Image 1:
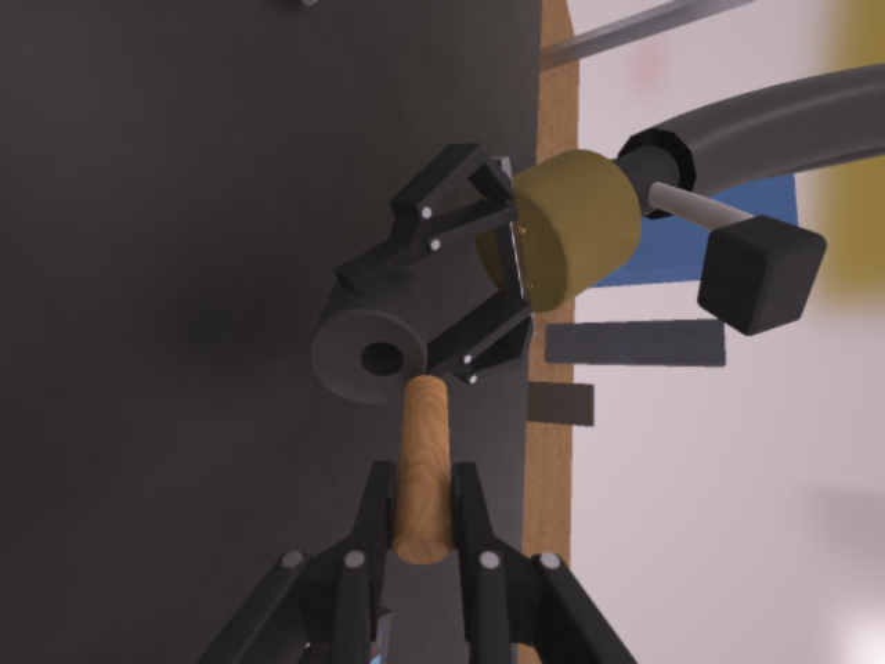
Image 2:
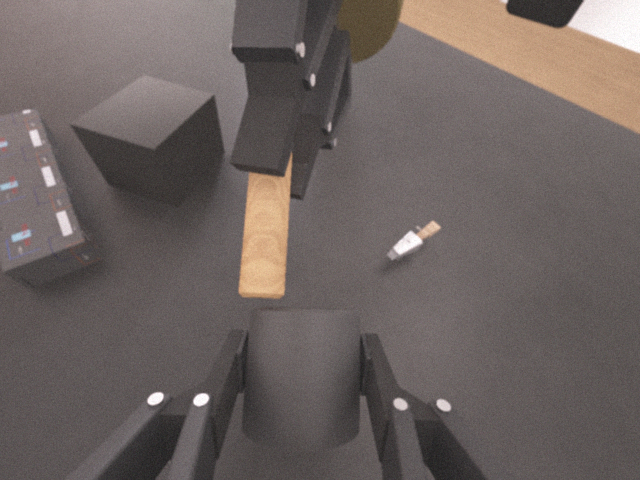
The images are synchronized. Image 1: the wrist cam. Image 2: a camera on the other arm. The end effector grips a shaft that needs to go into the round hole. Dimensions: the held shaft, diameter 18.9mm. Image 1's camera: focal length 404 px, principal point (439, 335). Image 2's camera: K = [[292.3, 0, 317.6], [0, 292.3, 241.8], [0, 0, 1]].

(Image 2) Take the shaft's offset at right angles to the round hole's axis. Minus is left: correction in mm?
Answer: 20 mm
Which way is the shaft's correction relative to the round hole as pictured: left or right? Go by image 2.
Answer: Right
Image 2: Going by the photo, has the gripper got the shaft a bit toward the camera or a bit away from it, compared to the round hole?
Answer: A bit toward the camera, 14 mm.
